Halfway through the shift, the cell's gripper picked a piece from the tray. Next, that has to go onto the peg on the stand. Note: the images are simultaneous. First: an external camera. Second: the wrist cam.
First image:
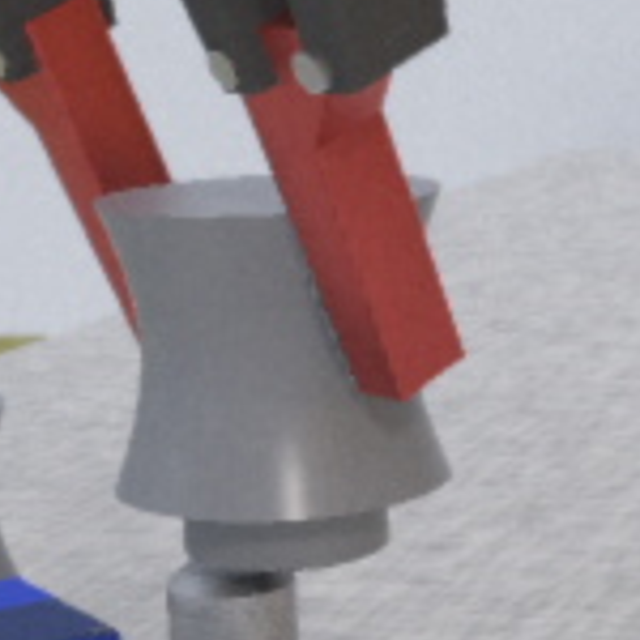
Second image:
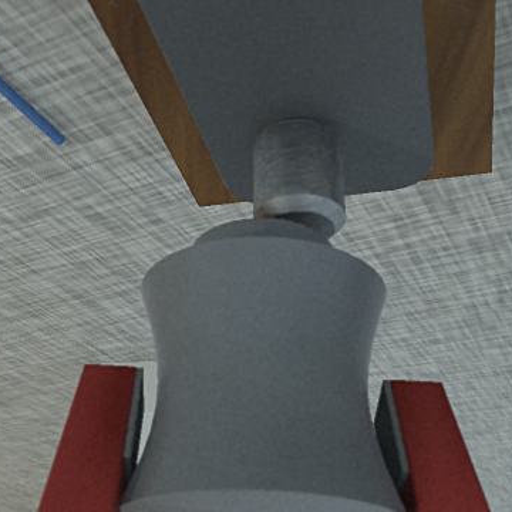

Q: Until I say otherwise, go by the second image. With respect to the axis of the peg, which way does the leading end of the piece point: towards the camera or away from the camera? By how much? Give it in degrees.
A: 0 deg
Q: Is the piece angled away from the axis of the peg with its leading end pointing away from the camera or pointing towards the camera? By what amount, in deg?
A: 0 deg
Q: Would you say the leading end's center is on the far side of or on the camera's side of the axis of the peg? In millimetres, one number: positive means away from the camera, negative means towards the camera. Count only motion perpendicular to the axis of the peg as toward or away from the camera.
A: 4
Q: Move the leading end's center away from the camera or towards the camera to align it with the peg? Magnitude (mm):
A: towards, 4 mm
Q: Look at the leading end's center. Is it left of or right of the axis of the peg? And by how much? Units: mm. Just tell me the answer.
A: left, 6 mm
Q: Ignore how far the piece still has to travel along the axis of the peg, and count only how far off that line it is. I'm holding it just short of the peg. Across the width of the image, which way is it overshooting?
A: To the left.
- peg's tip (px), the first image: (229,564)
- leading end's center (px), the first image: (287,544)
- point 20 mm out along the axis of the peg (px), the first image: (219,405)
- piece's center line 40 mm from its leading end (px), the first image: (268,216)
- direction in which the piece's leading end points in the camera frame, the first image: [0.05, 0.97, 0.24]
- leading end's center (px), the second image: (262,255)
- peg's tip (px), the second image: (299,229)
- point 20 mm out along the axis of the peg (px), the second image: (303,340)
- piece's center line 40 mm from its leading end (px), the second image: (261,503)
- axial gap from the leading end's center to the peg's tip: 3 mm
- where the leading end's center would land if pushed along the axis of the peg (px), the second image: (262,241)
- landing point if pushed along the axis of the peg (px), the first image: (288,566)
